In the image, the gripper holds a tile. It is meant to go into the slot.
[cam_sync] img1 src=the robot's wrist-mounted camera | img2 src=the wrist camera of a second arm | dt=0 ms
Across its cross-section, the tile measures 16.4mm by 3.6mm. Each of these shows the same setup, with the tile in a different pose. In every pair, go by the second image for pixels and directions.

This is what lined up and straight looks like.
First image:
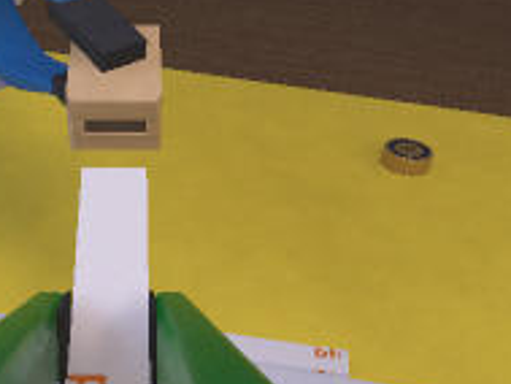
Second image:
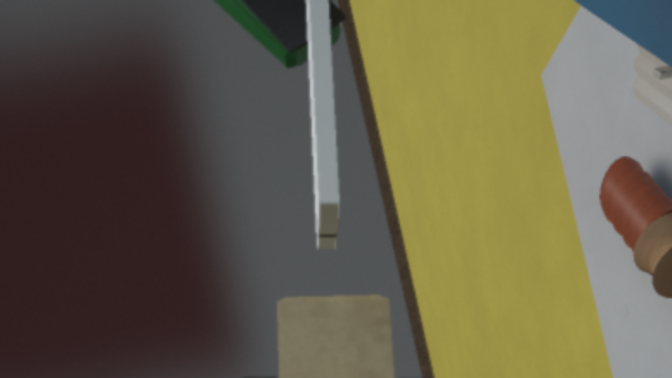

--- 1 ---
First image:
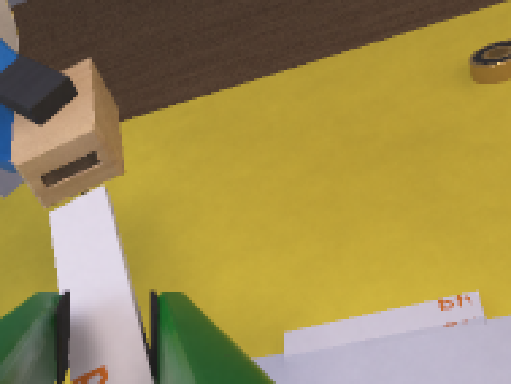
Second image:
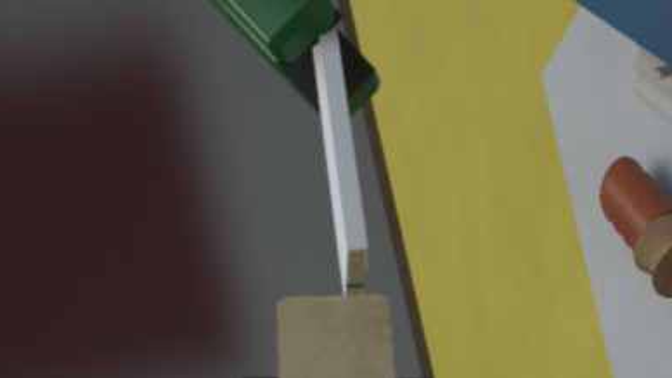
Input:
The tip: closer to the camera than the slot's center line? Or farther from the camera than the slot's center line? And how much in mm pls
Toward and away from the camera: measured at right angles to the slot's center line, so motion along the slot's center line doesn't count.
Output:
Farther, 0.4 mm
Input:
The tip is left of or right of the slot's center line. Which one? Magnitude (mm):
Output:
Right, 4.6 mm
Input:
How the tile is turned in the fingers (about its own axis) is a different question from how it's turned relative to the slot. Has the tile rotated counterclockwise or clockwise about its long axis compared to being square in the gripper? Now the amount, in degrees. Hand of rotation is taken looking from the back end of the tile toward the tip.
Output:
Counterclockwise, 25°
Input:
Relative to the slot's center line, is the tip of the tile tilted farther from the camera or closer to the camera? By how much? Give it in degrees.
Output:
Closer, 6°
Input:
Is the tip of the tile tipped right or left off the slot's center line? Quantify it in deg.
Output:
Right, 4°
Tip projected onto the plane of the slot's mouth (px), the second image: (358, 324)

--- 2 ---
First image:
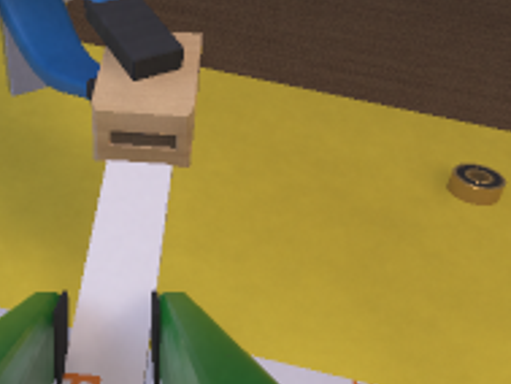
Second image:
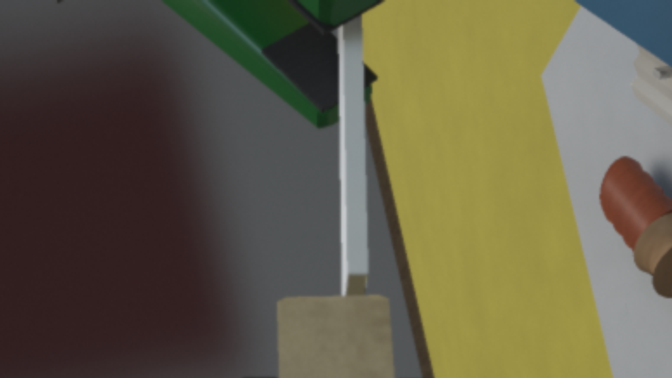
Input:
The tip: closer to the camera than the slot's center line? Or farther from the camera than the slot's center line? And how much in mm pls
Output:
Farther, 0.2 mm
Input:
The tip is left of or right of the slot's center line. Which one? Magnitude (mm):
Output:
Right, 4.2 mm
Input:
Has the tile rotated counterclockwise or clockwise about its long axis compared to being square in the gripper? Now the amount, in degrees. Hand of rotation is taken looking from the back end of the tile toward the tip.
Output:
0°
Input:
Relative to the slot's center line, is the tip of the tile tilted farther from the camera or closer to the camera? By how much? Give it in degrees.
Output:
0°
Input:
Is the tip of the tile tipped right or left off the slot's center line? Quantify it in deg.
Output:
Left, 2°
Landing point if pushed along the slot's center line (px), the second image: (356, 324)

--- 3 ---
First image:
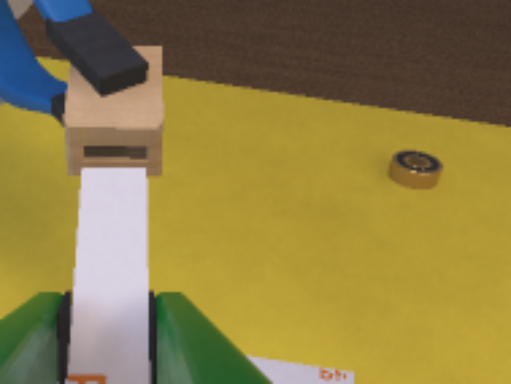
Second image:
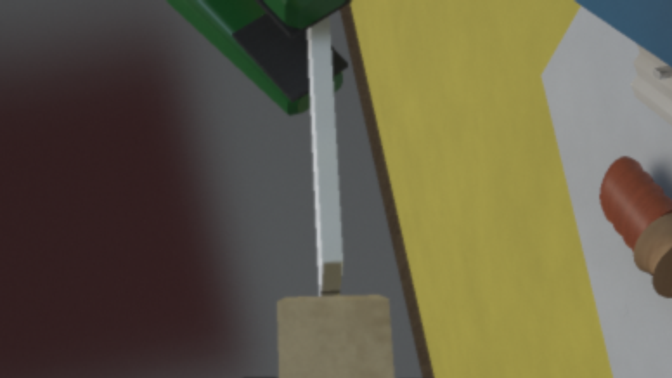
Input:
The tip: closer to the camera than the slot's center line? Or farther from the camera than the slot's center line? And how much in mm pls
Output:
0.0 mm
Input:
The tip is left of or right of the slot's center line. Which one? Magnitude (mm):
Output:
0.0 mm
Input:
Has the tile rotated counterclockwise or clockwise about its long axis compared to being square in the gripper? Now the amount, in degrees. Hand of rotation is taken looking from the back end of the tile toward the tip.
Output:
0°
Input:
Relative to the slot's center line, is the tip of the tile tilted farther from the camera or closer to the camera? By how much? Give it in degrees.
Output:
Closer, 1°
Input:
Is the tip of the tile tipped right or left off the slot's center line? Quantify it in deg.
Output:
0°
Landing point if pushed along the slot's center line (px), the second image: (332, 324)
